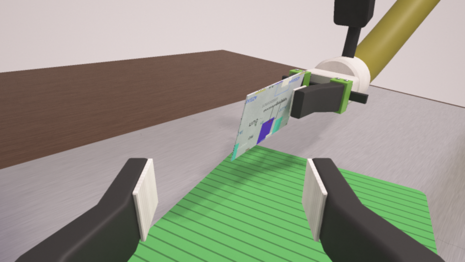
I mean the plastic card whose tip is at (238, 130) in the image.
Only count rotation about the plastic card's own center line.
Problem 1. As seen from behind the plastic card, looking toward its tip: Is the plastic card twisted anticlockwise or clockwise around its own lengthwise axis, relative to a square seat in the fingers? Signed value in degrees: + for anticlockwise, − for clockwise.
11
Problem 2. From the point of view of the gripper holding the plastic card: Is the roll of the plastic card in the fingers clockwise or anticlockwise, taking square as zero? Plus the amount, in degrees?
Anticlockwise, 11°
